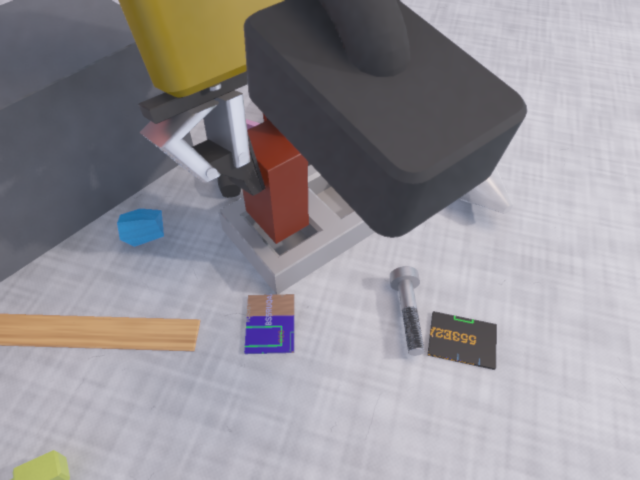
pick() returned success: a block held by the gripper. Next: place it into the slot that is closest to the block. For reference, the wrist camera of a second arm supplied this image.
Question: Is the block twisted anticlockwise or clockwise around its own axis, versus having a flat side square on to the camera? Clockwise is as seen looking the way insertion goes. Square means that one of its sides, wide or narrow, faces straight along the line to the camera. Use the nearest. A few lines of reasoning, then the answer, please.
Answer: Across its tip, its midline runs from (260, 227) to (293, 208)
Square to the camera, that would run from (257, 219) to (296, 216)
So it's rolled about 31° anticlockwise
Answer: anticlockwise
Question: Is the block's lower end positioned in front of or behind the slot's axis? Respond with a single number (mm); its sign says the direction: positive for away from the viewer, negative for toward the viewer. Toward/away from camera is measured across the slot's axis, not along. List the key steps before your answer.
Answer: Tip at (277, 218), slot at (280, 222)
Gap along the axis ≈ 5.1 mm
Pushed straight in, it lands at (277, 224)
Its miss has a component of 1.8 px toward the viewer
Scale that way ≈ 1.44 px/mm
Offset = 1.8 / 1.44 = 1.2 mm
Answer: -1.2
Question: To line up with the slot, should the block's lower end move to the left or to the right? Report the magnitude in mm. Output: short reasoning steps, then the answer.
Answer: Tip at (277, 218), slot at (280, 222)
Gap along the axis ≈ 5.1 mm
Pushed straight in, it lands at (277, 224)
Its miss has a component of 3.3 px to the left
Scale that way ≈ 1.87 px/mm
Offset = 3.3 / 1.87 = 1.8 mm
Answer: right, 1.8 mm
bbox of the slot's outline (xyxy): [244, 193, 318, 253]
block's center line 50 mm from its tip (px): (270, 146)
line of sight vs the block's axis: 40°
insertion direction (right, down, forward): [-0.01, 0.61, 0.79]
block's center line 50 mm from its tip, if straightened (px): (270, 146)
